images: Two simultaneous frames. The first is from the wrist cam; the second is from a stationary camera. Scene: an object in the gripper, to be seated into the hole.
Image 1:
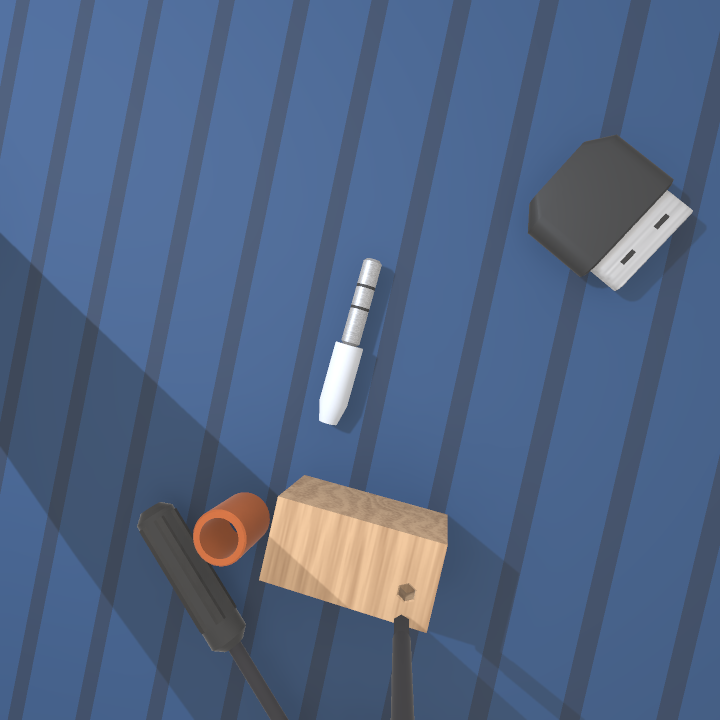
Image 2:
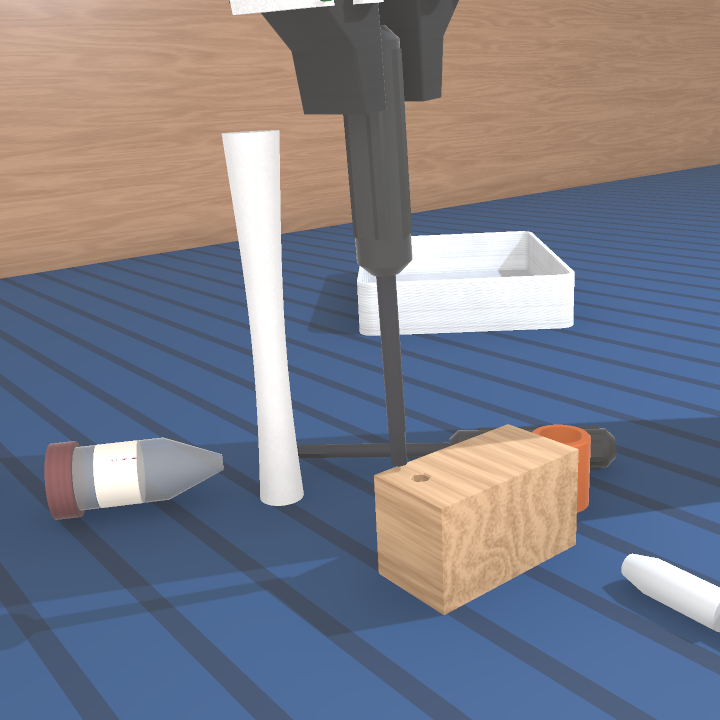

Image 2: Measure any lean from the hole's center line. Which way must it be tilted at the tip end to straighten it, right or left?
left
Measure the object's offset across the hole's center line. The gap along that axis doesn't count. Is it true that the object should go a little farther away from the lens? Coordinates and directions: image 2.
No
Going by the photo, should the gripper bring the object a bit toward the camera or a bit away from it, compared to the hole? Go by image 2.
A bit toward the camera, 5.8 mm.
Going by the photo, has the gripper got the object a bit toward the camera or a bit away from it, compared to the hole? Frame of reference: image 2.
A bit away from the camera, 5.8 mm.
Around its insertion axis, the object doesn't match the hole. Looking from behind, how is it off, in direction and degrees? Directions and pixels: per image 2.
Counter-clockwise by 14°
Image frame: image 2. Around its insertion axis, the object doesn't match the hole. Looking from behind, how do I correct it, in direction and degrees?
Clockwise by 14°
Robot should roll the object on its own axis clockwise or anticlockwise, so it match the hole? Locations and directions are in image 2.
clockwise
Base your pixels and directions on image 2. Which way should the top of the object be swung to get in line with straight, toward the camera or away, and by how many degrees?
Away from the camera, 5°
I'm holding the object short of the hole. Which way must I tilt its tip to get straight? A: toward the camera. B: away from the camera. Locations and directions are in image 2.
A
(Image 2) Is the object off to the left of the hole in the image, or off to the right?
It's off to the left.
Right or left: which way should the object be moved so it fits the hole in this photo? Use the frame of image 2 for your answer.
right
